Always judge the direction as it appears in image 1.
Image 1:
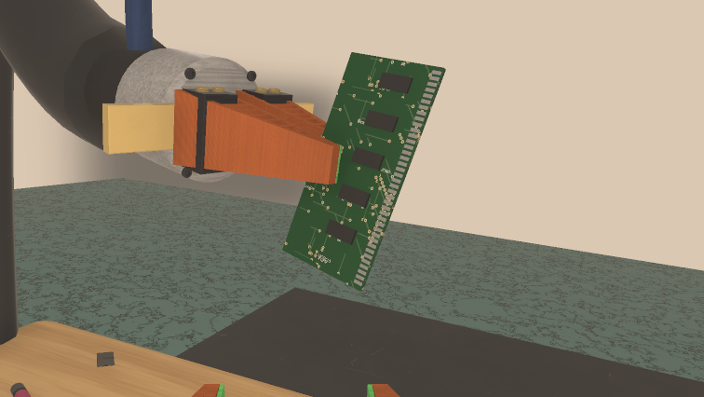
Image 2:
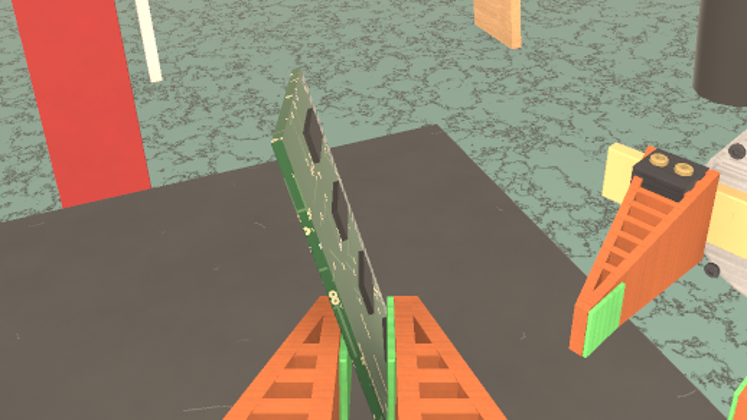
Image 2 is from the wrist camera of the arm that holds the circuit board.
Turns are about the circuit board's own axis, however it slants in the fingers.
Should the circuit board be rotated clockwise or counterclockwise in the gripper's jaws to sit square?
counterclockwise
